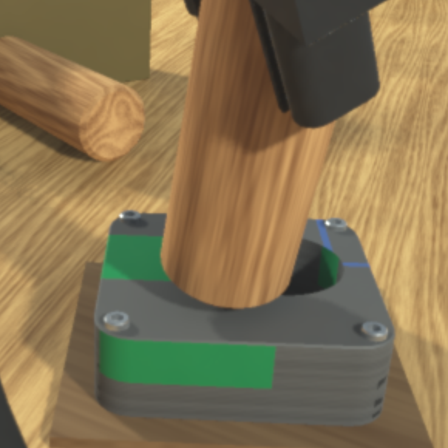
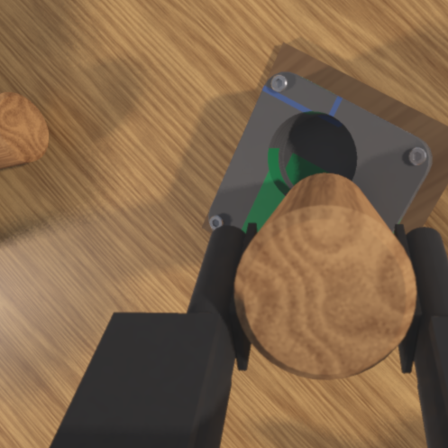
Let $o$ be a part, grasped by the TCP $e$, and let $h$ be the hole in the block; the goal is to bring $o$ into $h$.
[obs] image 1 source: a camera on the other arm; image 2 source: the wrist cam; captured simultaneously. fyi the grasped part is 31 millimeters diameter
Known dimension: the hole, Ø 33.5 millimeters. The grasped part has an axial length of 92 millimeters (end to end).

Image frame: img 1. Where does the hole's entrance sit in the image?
(277, 262)
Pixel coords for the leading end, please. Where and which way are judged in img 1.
(224, 268)
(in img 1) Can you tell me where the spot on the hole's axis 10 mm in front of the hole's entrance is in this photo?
(281, 227)
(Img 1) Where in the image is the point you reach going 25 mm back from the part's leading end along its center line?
(243, 183)
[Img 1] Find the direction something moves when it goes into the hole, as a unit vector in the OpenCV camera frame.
[-0.02, 0.90, 0.44]
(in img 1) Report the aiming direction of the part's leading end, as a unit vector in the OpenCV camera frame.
[-0.11, 0.77, 0.63]
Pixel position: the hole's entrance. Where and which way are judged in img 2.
(311, 159)
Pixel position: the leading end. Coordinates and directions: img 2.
(325, 217)
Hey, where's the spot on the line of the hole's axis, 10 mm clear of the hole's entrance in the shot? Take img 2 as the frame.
(303, 159)
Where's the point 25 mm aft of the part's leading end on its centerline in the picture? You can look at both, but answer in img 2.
(325, 229)
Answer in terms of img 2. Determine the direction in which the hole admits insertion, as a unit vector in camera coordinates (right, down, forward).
[0.27, -0.17, 0.95]
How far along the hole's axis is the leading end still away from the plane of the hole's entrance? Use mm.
5.9 mm
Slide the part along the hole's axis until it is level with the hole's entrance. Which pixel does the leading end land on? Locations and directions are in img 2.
(329, 215)
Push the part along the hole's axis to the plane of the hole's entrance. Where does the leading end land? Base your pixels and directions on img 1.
(222, 290)
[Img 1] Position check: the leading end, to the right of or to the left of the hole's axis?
left
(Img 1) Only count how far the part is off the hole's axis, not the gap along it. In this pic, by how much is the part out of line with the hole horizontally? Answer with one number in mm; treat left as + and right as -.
+12.8 mm
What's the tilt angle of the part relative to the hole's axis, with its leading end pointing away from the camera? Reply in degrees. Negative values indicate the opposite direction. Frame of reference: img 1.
12
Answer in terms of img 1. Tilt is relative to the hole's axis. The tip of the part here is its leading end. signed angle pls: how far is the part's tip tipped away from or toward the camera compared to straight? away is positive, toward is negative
+12°
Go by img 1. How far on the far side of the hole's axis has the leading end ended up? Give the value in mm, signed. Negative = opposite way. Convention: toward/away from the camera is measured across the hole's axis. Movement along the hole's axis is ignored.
-16.7
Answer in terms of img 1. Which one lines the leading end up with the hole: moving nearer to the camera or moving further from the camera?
further
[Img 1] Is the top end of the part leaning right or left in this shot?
Right.
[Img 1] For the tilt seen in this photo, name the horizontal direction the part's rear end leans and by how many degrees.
Right, 7°
